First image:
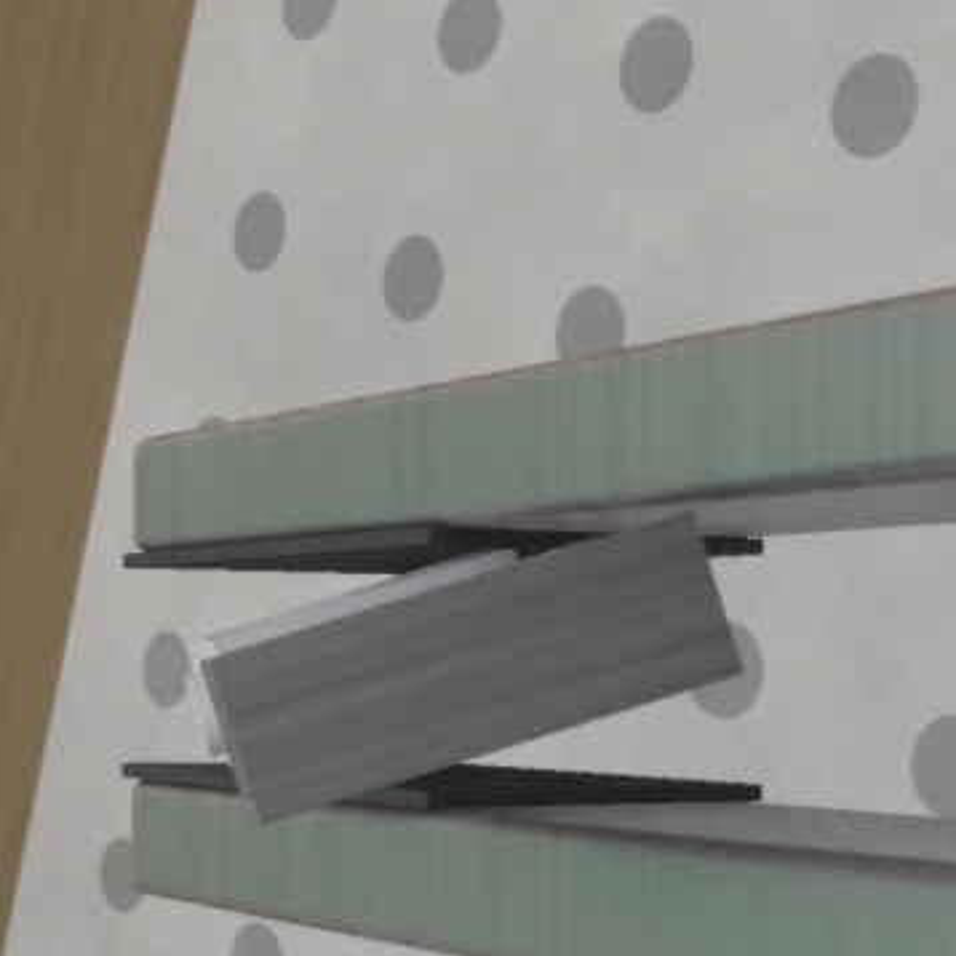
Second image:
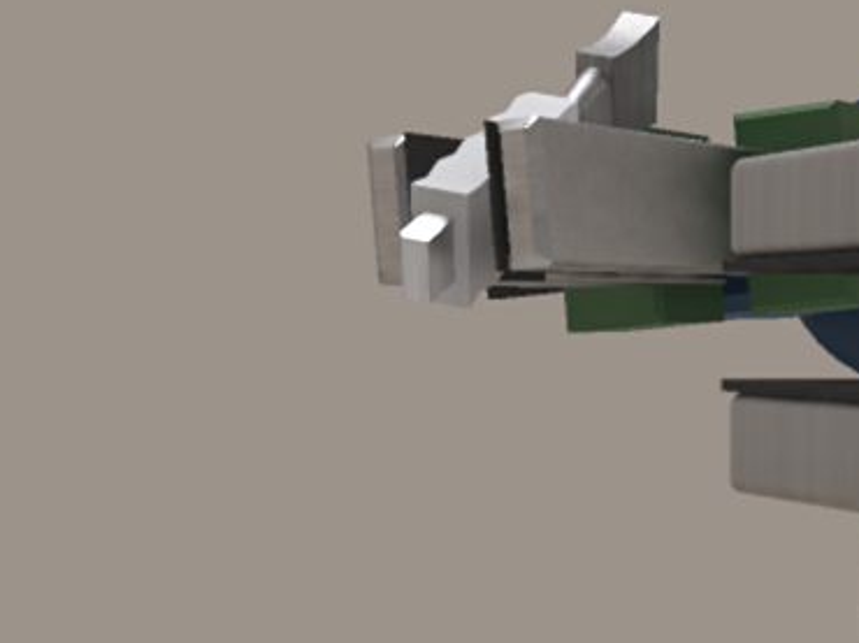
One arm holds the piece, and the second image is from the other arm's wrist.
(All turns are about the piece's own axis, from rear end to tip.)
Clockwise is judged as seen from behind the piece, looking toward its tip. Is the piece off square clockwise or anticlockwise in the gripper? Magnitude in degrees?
18 degrees anticlockwise

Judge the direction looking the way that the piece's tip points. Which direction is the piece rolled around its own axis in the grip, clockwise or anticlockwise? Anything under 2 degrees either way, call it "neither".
Anticlockwise
